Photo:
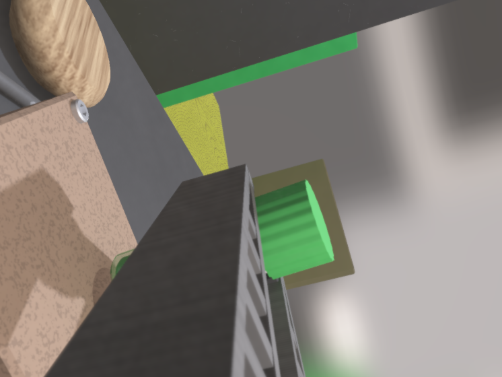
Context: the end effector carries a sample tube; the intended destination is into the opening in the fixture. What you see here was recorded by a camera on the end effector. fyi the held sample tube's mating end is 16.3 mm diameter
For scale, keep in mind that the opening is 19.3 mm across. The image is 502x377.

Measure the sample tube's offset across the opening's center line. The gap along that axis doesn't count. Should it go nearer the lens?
Yes
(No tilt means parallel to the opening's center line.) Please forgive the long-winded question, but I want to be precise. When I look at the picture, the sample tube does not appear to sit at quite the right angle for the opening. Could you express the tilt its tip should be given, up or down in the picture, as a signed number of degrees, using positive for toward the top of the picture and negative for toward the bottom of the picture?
+3.7°
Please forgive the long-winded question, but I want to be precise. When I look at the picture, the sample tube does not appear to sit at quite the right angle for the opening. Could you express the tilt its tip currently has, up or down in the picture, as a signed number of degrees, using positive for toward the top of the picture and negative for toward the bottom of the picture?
-3.7°
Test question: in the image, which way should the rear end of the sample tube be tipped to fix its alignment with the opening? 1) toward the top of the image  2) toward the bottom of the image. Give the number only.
2
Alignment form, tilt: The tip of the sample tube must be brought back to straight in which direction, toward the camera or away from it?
The tip must be brought back 5.2° toward the camera.
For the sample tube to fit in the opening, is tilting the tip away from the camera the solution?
No
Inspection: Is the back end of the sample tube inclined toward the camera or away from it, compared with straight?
The back end is inclined 5.2° toward the camera.
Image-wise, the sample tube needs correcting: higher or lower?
Lower
